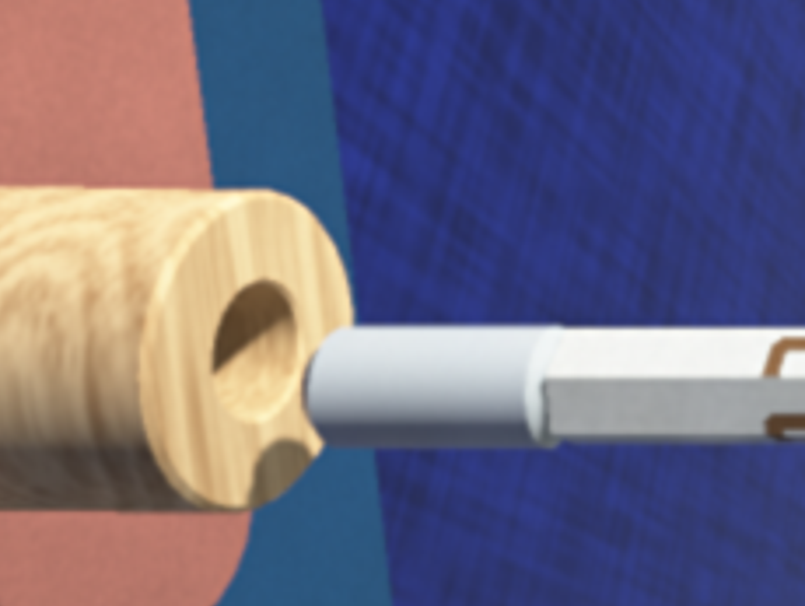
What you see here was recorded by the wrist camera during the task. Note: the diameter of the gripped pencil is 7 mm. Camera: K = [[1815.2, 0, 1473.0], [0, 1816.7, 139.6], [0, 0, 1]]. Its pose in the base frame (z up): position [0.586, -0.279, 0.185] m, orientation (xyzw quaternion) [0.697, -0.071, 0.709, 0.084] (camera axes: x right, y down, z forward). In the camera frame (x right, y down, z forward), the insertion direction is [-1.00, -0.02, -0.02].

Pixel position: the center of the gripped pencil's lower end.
[325, 387]
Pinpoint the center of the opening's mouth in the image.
[260, 350]
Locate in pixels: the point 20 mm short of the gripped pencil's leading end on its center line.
[678, 387]
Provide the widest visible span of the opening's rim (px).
136 px
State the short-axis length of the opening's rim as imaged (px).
86 px
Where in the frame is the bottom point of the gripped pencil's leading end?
[321, 431]
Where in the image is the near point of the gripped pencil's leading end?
[300, 387]
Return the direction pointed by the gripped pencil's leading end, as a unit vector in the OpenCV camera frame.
[-1.00, -0.01, -0.06]
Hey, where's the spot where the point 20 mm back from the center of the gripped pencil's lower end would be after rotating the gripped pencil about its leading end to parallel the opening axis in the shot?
[673, 392]
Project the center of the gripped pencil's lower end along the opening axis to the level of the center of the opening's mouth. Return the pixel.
[240, 386]
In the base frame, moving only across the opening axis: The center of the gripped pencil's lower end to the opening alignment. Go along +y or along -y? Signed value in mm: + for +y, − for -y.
1.4
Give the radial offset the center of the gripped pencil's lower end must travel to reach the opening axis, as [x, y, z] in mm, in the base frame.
[2.1, 1.4, 0.0]
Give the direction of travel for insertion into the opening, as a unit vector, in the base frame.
[0.00, 0.00, -1.00]
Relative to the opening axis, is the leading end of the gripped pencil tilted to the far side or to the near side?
near side
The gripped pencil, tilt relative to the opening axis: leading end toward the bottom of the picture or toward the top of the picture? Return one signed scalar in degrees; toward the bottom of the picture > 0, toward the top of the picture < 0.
1
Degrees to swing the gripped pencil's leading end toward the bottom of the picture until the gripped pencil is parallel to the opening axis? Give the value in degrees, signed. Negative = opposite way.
-1
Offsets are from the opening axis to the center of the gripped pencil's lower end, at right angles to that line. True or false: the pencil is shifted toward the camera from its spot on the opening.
True
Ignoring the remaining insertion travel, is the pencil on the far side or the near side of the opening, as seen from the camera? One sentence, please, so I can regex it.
It is on the near side.
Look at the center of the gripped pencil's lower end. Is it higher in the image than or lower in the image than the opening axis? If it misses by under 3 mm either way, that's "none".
none
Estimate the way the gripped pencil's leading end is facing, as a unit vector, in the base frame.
[-0.04, 0.00, -1.00]
